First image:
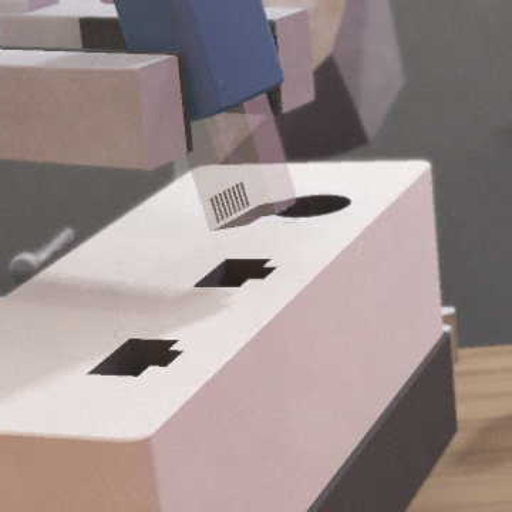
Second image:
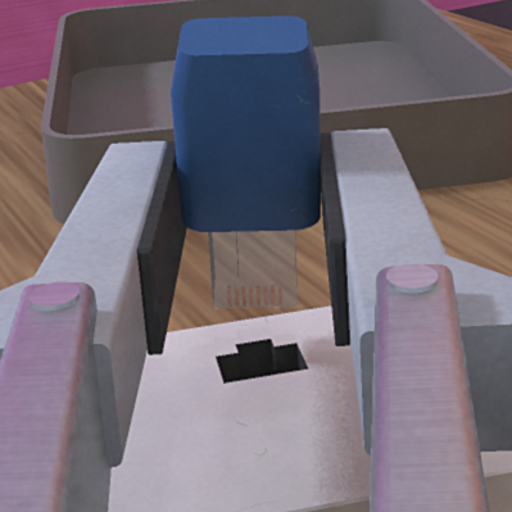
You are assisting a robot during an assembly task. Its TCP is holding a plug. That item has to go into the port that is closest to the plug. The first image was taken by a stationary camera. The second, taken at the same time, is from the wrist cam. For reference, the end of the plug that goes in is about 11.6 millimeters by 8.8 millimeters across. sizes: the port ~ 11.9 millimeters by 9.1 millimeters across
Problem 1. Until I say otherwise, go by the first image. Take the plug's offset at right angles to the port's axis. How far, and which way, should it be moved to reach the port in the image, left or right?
3.8 mm left
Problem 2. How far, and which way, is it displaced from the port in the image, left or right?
3.8 mm right
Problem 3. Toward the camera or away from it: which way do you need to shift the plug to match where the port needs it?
Away
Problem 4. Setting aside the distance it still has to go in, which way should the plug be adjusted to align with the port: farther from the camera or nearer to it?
Farther
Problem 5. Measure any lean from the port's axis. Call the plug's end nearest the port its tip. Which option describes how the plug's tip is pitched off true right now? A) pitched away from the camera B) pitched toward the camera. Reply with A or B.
B
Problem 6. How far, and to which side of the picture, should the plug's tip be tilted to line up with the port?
10° to the left
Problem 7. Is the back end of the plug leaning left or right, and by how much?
Left, 10°
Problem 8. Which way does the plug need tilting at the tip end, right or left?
Left
